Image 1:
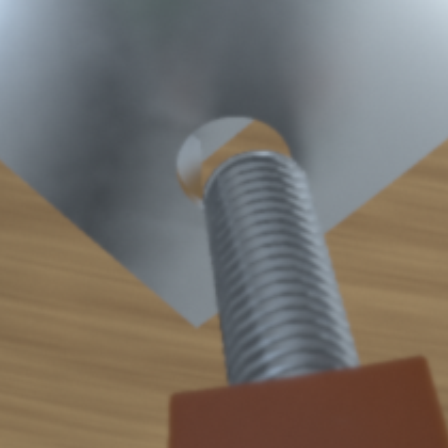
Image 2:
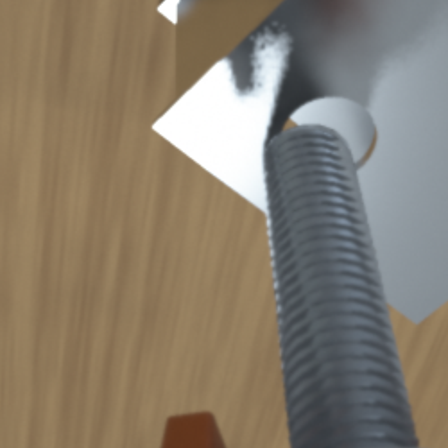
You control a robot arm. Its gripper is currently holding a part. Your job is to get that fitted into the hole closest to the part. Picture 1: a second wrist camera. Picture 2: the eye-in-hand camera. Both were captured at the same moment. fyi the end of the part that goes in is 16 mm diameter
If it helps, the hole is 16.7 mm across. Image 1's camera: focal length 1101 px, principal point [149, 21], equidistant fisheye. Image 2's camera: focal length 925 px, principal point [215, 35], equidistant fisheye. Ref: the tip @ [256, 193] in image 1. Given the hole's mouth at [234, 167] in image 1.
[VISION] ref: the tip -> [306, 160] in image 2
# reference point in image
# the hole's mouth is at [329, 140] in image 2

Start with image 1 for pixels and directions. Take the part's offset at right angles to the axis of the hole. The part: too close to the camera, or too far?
Too far
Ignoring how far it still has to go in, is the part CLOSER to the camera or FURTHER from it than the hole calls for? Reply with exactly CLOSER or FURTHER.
FURTHER
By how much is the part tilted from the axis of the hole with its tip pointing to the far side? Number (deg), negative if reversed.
-2
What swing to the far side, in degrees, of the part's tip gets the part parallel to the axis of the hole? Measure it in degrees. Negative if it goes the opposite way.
2
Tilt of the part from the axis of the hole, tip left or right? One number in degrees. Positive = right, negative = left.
-3
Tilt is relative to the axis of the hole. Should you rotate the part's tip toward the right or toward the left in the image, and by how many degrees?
Toward the right, 3°
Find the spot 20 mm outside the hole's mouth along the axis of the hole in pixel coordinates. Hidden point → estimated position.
[240, 246]
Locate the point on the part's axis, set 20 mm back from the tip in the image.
[273, 276]
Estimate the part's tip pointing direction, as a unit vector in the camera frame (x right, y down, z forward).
[-0.03, -0.41, 0.91]
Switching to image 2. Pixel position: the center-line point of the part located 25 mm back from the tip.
[323, 257]
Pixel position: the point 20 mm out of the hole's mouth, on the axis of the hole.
[347, 207]
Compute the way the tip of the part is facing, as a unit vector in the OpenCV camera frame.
[-0.02, -0.47, 0.88]
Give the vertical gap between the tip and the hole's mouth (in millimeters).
0.6
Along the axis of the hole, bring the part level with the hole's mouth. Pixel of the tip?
[306, 158]
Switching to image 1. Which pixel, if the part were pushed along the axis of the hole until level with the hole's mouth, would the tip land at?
[255, 191]
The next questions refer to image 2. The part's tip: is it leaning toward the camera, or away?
toward
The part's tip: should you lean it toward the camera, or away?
away
